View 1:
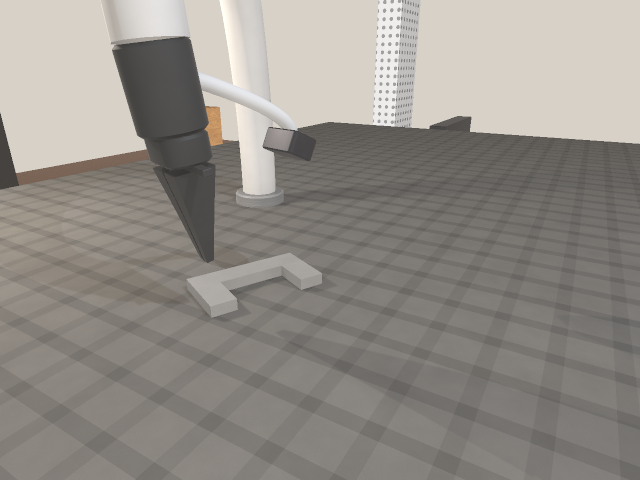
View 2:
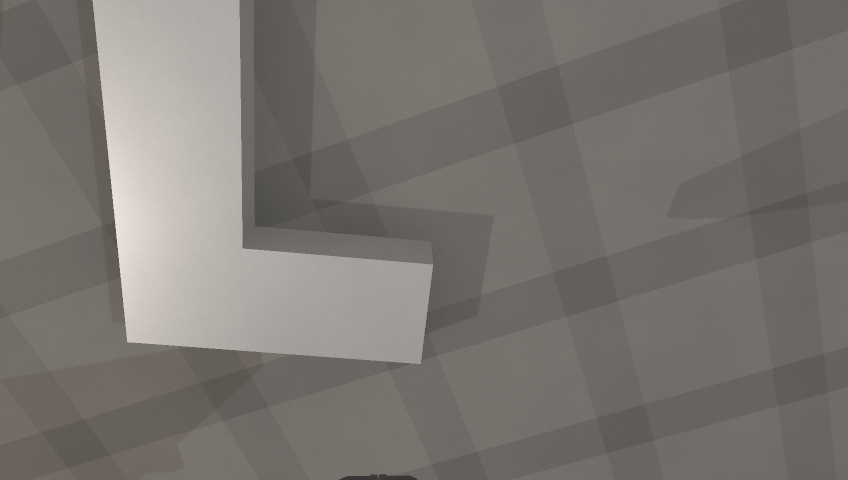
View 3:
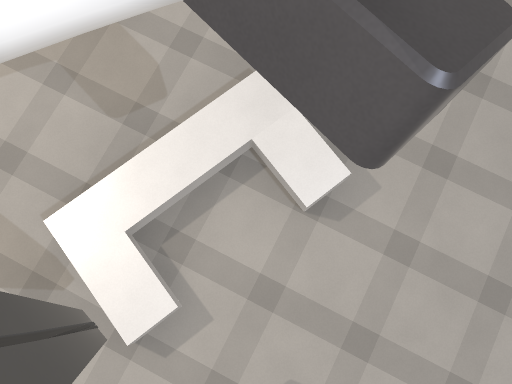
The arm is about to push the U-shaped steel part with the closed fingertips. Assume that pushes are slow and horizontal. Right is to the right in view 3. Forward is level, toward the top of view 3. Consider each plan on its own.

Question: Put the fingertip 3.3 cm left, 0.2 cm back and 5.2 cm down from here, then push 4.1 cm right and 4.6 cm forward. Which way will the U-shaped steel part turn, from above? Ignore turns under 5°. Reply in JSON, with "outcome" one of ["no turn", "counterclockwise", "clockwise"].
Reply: {"outcome": "no turn"}

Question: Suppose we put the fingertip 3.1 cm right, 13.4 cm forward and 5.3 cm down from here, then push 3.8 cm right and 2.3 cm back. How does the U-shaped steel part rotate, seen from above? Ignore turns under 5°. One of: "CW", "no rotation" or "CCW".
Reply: CW

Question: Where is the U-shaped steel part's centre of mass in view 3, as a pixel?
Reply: (191, 187)

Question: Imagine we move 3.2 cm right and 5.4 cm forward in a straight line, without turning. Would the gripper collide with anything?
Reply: No.

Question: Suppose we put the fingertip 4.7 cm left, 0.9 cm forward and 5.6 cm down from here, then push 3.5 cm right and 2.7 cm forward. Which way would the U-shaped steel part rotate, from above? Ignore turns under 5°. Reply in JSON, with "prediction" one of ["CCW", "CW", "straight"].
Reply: {"prediction": "straight"}

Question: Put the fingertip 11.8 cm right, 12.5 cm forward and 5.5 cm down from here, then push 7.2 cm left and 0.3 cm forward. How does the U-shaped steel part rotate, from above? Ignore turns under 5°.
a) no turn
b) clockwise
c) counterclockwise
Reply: c

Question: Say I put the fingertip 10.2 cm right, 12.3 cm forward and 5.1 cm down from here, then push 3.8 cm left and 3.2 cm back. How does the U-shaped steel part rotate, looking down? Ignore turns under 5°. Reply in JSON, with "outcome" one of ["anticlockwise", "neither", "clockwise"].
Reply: {"outcome": "neither"}

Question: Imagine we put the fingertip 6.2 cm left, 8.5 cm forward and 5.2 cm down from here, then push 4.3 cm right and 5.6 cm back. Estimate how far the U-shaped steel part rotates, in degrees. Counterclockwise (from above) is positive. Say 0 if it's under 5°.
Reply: 21

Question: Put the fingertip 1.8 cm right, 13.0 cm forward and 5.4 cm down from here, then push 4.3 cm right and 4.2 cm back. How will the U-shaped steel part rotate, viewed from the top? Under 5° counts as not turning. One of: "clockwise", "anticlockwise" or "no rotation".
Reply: clockwise

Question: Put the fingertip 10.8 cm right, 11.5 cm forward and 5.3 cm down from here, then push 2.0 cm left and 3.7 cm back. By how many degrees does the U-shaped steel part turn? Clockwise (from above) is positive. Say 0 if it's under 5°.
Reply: 8

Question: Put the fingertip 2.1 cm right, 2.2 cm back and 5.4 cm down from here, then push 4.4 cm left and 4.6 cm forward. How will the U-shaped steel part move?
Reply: It slides, and turns clockwise by about 25° (seen from above).

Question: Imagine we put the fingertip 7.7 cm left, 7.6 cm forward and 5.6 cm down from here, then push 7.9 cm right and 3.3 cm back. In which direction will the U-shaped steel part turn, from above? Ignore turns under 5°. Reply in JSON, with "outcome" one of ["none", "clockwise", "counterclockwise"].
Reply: {"outcome": "counterclockwise"}

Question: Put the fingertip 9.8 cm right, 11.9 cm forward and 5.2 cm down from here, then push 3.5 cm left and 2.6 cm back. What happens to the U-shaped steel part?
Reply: It slides along with almost no turn.

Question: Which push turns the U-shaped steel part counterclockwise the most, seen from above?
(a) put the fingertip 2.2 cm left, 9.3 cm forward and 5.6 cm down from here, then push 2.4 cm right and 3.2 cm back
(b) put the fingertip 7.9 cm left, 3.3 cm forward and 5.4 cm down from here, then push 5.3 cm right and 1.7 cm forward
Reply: (a)
